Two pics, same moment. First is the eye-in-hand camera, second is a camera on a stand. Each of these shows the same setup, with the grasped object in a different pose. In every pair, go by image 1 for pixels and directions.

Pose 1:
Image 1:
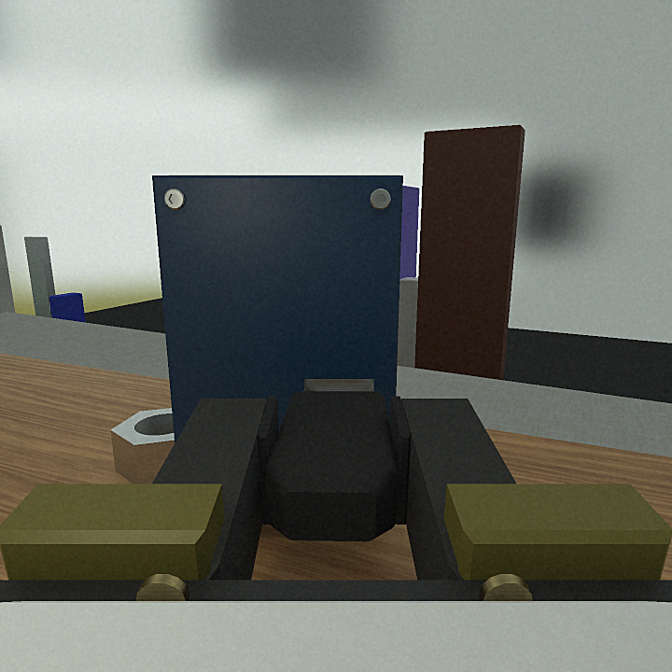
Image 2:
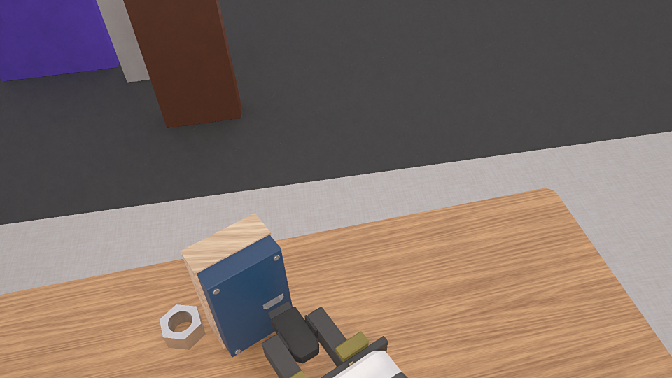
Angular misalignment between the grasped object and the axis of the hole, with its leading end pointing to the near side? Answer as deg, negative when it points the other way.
-1
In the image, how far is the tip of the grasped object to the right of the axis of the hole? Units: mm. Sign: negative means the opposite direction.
-0.1
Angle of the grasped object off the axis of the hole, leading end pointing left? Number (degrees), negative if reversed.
-2
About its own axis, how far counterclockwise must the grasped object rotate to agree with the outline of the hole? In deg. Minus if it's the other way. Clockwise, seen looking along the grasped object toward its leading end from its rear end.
-1
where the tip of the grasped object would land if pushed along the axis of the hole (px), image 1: [338, 393]
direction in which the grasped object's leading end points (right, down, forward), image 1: [0.04, -0.24, 0.97]

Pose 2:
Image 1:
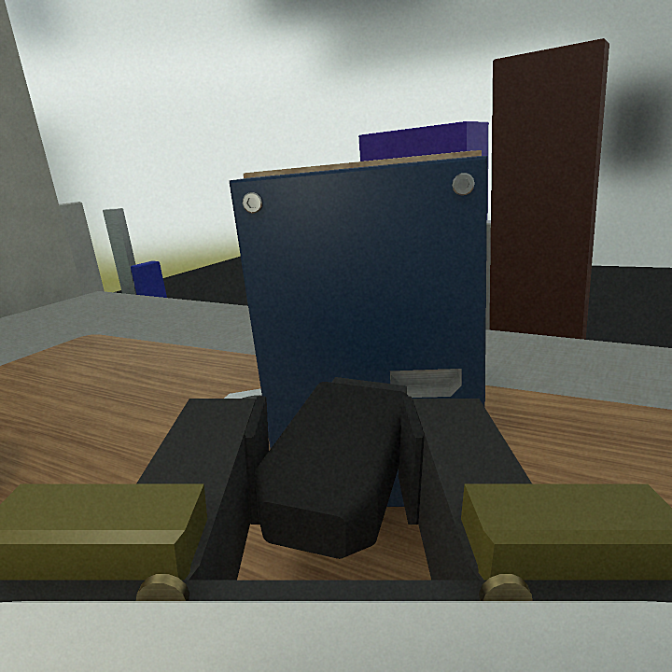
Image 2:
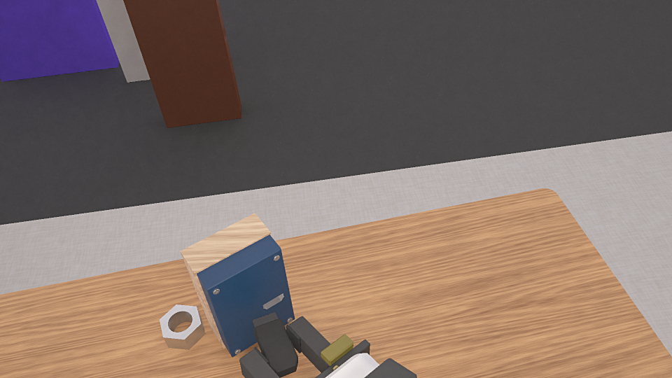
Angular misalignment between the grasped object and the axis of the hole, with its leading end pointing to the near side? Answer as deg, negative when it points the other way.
1
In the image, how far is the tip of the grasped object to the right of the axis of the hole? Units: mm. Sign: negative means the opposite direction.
-14.0
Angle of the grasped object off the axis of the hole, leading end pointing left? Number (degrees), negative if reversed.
-10
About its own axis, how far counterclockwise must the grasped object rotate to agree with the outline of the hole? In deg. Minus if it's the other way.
5
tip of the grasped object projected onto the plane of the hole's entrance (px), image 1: [372, 377]
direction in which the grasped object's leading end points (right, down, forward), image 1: [0.29, -0.35, 0.89]

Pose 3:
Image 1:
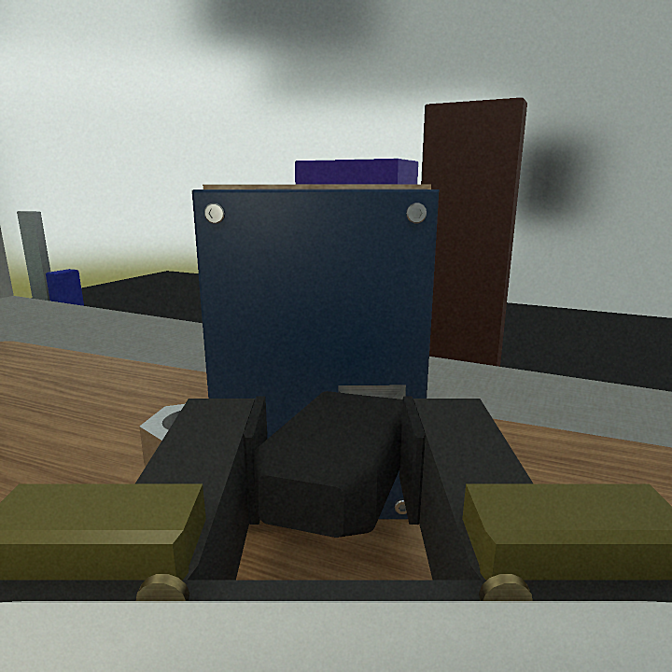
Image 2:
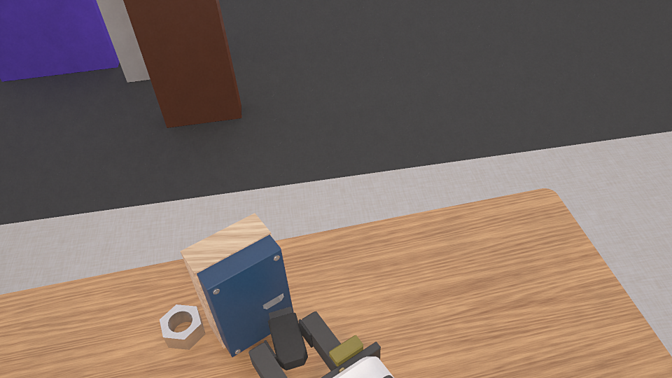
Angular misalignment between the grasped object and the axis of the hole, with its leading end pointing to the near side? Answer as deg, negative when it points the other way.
-10
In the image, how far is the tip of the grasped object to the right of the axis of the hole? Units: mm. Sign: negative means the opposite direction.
-0.6
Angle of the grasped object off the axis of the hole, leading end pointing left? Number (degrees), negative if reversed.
-16
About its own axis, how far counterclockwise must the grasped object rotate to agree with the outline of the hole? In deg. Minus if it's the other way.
0
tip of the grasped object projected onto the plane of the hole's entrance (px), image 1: [367, 389]
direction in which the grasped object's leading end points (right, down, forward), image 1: [0.30, -0.18, 0.94]

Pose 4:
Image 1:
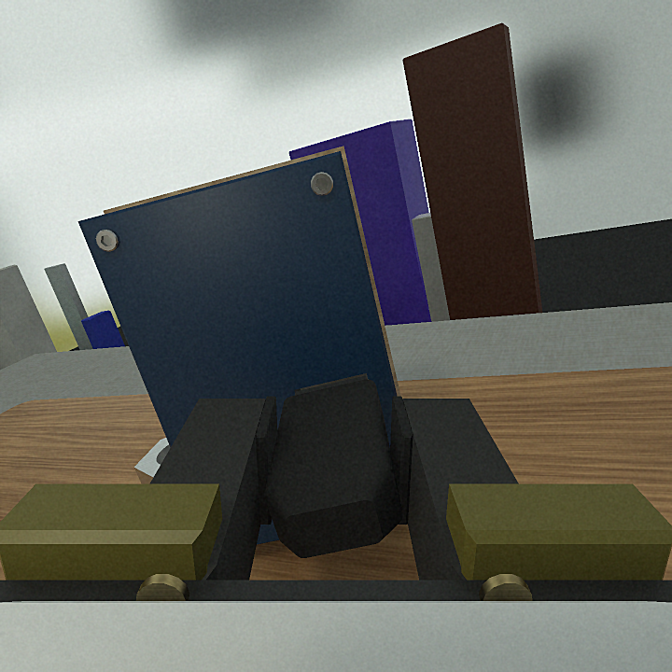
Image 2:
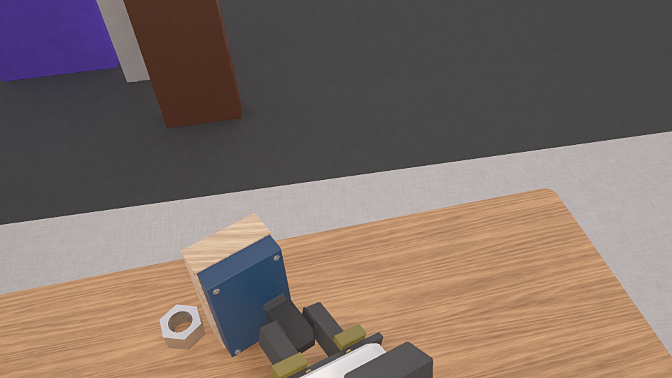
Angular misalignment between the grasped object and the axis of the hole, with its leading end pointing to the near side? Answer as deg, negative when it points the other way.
0
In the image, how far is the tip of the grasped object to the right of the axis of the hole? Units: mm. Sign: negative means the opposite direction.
0.0
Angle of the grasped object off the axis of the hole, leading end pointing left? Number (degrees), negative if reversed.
0
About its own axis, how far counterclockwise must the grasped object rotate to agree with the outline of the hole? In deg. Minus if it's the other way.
0
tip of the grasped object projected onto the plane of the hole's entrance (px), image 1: [334, 396]
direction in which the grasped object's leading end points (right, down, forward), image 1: [0.00, -0.33, 0.94]
